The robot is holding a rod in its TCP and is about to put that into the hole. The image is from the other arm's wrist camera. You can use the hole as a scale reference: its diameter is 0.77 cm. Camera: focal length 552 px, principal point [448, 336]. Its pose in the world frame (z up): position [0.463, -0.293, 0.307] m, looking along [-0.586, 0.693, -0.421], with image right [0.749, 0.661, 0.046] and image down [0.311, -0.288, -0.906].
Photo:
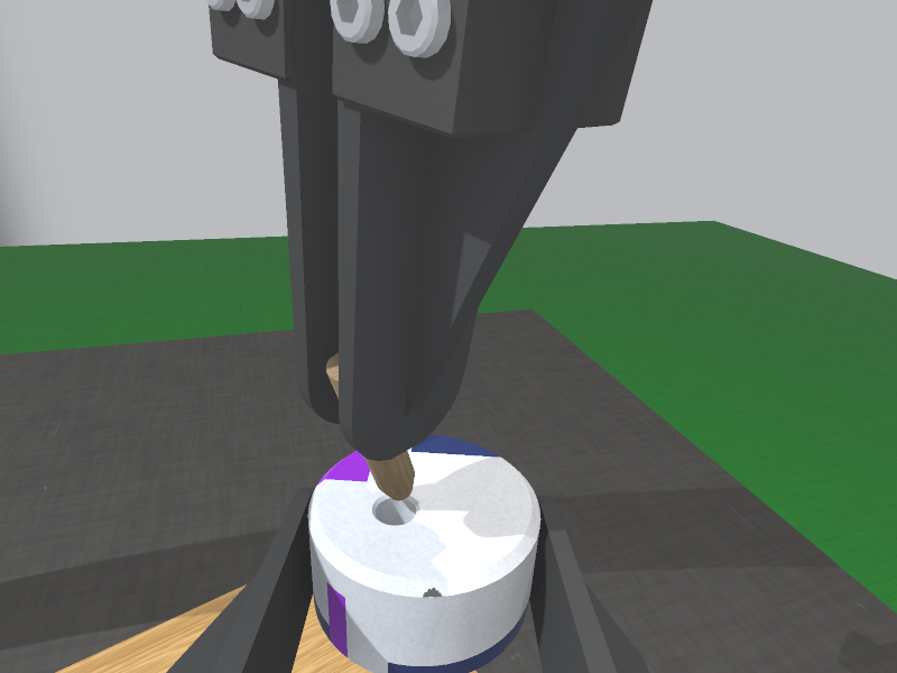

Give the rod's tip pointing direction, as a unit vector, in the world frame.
[-0.05, 0.36, -0.93]
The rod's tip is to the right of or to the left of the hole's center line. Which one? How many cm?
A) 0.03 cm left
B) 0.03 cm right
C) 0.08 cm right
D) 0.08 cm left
C
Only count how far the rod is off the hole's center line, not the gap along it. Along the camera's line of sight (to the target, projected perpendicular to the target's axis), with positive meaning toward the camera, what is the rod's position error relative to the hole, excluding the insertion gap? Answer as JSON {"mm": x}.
{"mm": -2.7}
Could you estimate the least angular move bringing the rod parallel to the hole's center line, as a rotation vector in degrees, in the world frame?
[-22, -4, 0]
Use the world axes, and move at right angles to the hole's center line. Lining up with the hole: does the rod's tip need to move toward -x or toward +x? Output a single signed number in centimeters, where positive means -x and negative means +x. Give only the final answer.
-0.14
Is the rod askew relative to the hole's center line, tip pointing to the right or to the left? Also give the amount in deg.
Right, 13 degrees
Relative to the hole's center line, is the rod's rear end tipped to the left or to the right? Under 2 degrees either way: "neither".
Left
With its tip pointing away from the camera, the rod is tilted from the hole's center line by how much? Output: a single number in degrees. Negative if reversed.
18
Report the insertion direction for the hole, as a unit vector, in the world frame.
[0.01, -0.02, -1.00]
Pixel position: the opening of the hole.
[395, 508]
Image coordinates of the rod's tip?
[400, 489]
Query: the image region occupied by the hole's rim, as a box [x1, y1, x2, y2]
[375, 494, 416, 523]
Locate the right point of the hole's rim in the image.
[416, 508]
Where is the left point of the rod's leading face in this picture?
[388, 491]
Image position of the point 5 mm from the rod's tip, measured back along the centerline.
[394, 474]
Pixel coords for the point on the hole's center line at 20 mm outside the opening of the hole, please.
[396, 417]
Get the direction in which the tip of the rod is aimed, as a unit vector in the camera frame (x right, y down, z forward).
[0.16, 0.73, 0.67]
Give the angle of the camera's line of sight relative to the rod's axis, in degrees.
35 degrees
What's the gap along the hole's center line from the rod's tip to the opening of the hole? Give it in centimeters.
0.22 cm
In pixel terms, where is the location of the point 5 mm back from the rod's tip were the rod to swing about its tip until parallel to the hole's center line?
[400, 468]
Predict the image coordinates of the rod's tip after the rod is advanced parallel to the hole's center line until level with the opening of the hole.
[400, 498]
